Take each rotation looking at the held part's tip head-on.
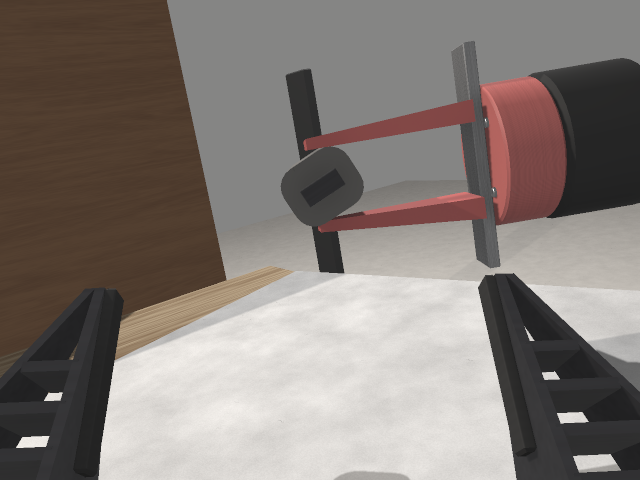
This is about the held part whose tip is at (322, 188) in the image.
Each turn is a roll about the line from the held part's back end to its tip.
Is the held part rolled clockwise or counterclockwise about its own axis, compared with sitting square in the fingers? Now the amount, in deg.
24 degrees counterclockwise
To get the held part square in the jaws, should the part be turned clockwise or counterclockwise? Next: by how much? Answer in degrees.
24 degrees clockwise
